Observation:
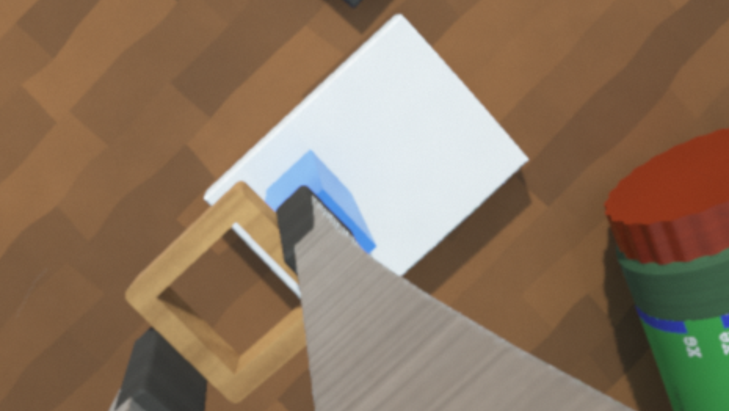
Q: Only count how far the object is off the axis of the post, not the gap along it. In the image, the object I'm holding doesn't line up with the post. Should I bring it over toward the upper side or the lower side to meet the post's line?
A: lower

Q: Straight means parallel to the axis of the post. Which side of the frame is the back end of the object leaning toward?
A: Left

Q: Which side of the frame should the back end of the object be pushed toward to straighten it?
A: Right

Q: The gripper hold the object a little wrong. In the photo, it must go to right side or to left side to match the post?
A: Right side

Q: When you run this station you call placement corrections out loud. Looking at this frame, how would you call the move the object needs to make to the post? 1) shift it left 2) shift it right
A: 2

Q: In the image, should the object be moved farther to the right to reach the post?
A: Yes
